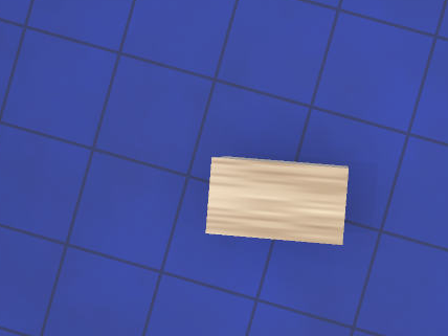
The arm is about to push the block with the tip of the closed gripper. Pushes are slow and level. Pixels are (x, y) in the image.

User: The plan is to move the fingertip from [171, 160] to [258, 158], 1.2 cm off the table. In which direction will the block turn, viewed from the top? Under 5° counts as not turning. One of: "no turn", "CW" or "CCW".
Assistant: CW
